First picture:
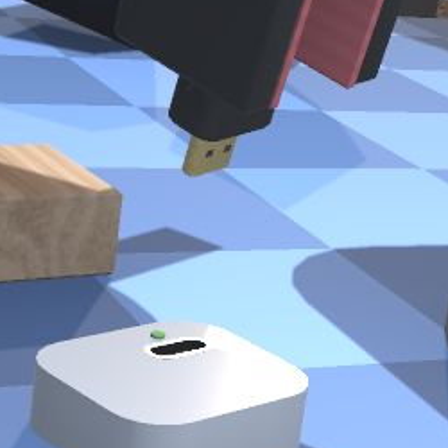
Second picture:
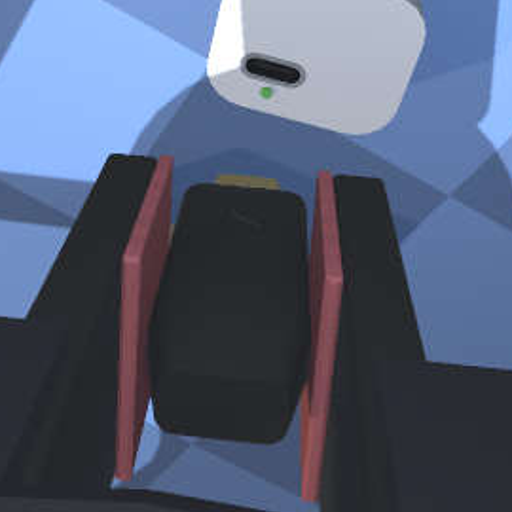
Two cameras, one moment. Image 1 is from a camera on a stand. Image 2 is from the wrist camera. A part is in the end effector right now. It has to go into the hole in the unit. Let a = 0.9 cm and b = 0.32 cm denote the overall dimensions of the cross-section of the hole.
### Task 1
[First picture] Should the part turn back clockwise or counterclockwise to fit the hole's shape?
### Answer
clockwise
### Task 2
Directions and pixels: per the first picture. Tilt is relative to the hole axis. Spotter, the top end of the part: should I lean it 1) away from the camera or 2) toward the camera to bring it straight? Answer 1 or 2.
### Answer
1
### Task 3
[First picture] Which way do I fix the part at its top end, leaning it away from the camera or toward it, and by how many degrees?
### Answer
Away from the camera, 10.8°
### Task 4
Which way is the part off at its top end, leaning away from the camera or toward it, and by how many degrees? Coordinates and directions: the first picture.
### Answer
Toward the camera, 10.8°
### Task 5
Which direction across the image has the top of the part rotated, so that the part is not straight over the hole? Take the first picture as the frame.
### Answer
Right
